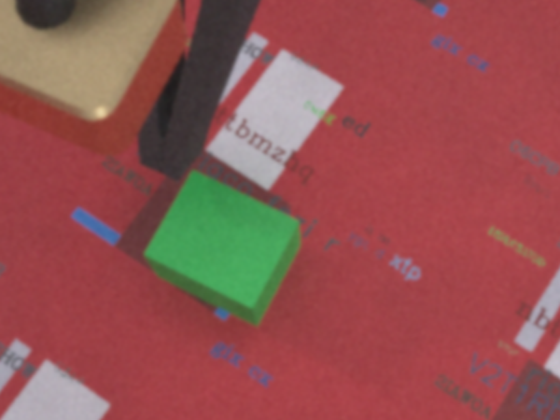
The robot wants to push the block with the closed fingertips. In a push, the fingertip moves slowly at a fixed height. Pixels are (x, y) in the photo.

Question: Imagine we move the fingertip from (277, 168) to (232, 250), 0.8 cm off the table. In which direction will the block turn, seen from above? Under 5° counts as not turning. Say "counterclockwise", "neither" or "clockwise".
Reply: neither
